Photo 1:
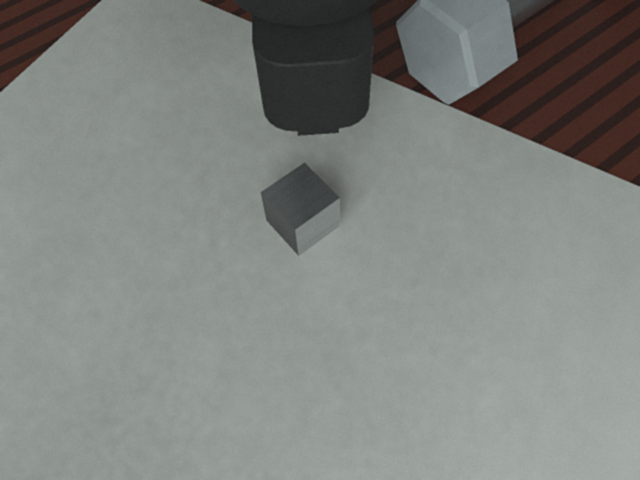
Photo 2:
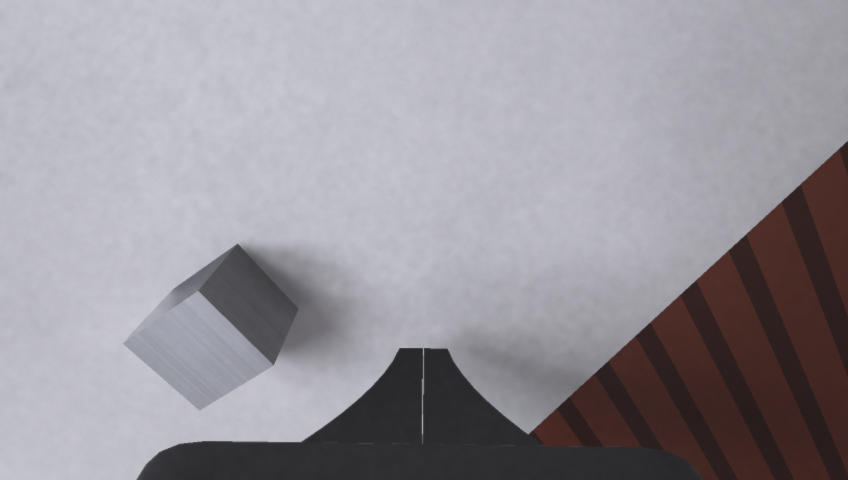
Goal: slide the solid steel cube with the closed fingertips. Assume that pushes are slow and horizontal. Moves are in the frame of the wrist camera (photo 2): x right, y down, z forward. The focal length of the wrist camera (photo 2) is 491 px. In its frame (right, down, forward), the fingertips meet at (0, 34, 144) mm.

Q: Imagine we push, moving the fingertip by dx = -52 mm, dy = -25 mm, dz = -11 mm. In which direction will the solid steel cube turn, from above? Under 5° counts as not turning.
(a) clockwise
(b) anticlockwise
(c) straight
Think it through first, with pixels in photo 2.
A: The push goes from (423, 355) to (231, 273).
In photo 2, it goes mostly left.
The center of mass is at (219, 324).
The push's line passes above the center of mass.
Pushing left, above the center of mass, turns it counterclockwise.
Answer: b

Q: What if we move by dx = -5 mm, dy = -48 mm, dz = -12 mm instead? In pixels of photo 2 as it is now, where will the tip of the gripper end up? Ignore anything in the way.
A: (405, 187)

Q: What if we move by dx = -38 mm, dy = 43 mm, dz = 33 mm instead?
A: (319, 453)

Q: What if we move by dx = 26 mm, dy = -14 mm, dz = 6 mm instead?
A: (509, 306)

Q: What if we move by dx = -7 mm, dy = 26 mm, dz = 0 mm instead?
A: (398, 445)

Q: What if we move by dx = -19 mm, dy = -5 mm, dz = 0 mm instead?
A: (357, 339)
